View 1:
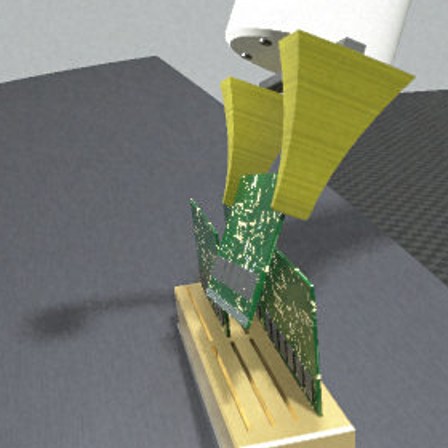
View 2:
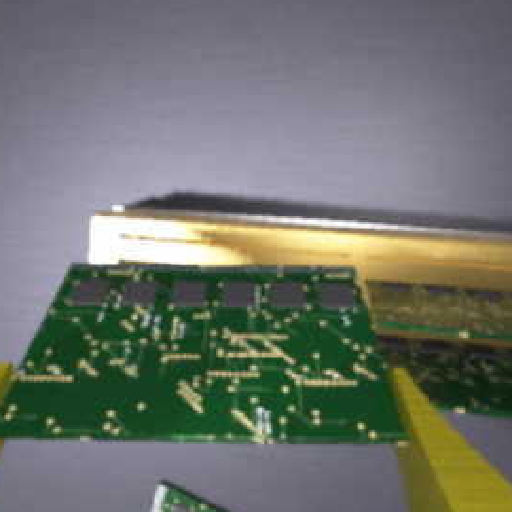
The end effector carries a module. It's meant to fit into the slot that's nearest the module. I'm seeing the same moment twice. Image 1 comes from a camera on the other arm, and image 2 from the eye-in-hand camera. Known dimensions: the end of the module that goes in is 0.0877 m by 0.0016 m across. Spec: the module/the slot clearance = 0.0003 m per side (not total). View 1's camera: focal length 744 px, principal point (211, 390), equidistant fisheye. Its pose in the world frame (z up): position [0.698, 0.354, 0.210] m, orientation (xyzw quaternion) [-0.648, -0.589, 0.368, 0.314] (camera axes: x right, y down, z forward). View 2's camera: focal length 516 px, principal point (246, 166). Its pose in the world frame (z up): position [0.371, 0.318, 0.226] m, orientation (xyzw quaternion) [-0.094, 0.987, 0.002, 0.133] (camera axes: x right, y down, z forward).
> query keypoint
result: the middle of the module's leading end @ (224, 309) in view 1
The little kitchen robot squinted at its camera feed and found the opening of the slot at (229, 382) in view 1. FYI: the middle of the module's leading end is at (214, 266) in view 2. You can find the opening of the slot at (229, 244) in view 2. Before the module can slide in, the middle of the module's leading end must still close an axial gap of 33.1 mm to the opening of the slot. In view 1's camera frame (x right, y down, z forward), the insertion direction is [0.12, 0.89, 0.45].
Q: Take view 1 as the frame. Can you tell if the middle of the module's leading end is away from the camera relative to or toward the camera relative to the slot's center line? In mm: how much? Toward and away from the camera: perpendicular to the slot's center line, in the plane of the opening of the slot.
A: 2 mm away
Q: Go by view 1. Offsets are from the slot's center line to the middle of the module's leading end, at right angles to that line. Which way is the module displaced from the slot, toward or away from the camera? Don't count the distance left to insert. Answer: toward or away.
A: away
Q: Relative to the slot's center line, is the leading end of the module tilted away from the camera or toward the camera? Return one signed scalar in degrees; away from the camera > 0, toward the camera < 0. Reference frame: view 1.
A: -14
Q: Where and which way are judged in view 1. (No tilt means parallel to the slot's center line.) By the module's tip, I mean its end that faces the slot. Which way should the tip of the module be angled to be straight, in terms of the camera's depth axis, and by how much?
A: Away from the camera, 14°
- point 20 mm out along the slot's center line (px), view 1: (223, 340)
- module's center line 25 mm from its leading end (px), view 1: (241, 253)
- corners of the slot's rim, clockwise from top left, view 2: (123, 233), (345, 250), (344, 256), (122, 239)
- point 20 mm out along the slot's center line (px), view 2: (218, 252)
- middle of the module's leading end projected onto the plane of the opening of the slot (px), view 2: (234, 250)
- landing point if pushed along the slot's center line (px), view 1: (232, 380)
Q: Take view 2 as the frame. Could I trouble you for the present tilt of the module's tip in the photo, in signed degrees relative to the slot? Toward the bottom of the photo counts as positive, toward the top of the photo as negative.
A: -26°
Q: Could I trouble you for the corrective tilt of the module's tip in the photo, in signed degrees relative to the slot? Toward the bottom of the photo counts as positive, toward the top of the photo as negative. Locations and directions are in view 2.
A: +26°
